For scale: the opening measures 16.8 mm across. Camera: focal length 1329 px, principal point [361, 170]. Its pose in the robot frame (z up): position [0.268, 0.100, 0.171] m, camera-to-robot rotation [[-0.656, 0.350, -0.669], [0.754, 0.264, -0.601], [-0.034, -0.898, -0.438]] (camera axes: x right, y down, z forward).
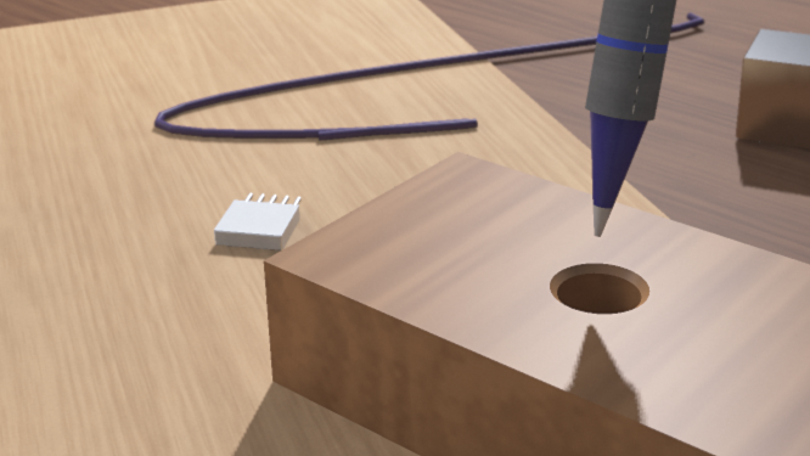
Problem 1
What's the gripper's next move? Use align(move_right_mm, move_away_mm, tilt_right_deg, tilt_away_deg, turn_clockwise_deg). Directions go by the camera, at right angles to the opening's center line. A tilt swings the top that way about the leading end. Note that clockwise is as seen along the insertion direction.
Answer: align(0.9, 0.1, -7, -14, 0)
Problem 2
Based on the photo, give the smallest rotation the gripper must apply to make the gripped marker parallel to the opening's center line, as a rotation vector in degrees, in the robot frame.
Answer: [-1, 16, 0]
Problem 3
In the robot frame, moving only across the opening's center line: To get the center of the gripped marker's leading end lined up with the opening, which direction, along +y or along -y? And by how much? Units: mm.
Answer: +y, 0.7 mm
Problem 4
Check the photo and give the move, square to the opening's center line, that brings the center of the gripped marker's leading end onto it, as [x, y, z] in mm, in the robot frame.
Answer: [-0.5, 0.7, 0.0]
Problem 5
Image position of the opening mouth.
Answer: [599, 287]
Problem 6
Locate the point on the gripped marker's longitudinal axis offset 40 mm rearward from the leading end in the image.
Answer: [633, 35]
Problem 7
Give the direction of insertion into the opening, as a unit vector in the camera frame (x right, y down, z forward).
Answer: [0.03, 0.90, 0.44]
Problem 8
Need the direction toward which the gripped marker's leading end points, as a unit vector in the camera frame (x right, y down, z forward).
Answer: [-0.13, 0.97, 0.23]
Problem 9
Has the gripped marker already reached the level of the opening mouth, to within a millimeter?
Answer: no
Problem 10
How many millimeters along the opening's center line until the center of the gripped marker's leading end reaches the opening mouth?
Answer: 11.9 mm
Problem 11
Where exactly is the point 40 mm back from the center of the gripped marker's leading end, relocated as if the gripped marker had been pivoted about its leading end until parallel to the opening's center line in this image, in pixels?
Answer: [607, 45]
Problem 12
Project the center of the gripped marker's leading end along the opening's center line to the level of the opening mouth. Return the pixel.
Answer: [594, 287]
